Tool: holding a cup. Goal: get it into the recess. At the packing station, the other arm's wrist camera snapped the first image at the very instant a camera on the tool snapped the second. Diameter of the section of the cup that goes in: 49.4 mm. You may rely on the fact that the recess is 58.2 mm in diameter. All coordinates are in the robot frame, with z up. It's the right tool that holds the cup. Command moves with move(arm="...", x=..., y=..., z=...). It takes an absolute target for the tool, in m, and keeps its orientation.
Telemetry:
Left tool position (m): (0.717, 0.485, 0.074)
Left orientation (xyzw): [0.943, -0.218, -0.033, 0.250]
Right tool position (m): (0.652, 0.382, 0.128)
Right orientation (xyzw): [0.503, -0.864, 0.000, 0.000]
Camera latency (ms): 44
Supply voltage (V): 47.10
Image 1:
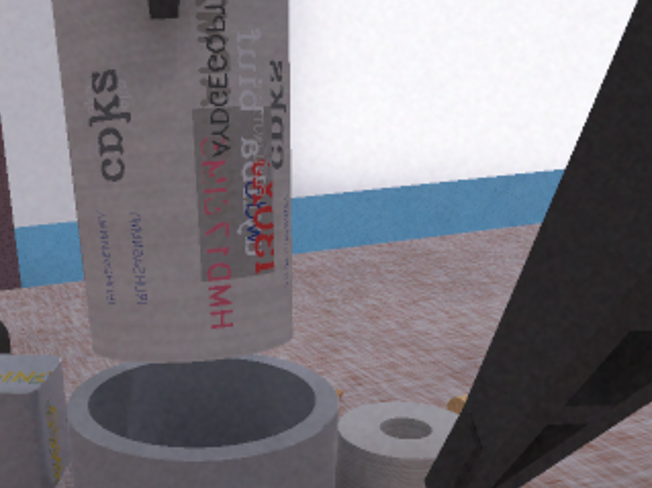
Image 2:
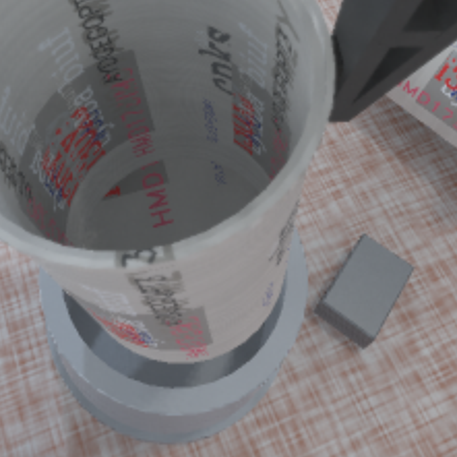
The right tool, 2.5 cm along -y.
move(arm="right", x=0.652, y=0.357, z=0.128)
